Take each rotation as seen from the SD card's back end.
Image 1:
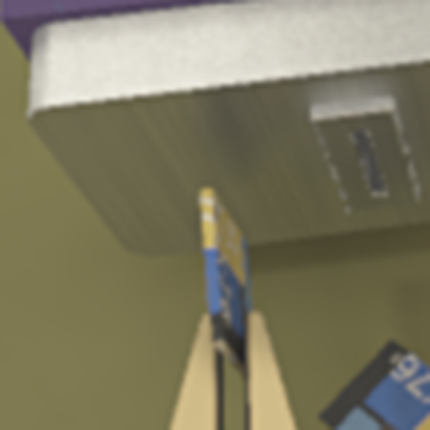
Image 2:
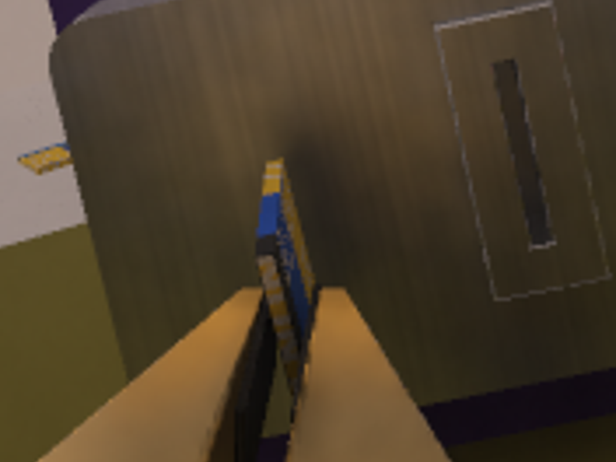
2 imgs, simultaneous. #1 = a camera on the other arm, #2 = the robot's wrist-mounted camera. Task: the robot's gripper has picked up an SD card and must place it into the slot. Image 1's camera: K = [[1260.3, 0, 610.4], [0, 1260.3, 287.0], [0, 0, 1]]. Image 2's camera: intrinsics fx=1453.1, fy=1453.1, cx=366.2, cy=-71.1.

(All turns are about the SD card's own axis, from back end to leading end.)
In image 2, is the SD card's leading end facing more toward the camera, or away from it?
away

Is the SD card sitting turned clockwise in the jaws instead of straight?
no
